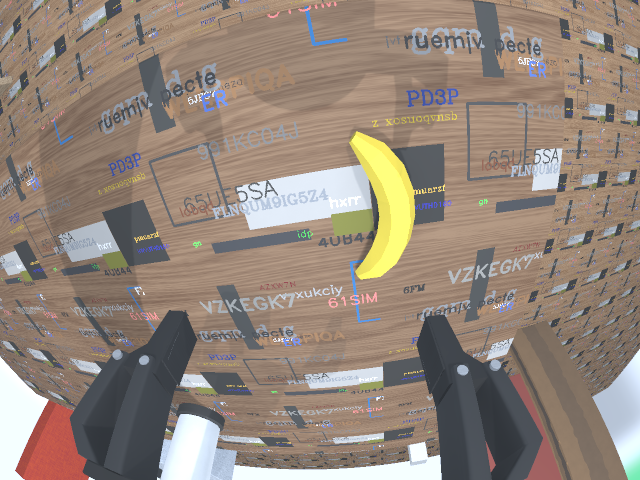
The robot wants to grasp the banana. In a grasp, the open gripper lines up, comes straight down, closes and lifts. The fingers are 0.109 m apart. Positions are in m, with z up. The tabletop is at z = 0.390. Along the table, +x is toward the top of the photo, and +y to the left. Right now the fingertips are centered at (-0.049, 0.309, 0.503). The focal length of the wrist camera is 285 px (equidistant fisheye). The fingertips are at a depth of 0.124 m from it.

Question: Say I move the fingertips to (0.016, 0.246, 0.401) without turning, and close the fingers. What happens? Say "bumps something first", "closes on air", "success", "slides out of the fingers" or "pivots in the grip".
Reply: slides out of the fingers

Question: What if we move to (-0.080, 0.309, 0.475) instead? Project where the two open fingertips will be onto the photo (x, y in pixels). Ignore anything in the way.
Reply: (220, 326) and (398, 329)

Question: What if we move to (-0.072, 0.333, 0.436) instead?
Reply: (203, 276) and (355, 279)

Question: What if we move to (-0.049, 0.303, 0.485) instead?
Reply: (214, 302) and (424, 304)

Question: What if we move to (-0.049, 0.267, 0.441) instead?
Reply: (289, 257) and (455, 256)

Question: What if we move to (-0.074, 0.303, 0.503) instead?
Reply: (215, 357) and (420, 360)

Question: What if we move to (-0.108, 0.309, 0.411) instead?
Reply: (248, 292) and (378, 294)

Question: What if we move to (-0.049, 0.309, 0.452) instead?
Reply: (220, 265) and (399, 267)

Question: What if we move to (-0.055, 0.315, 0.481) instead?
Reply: (197, 303) and (397, 308)
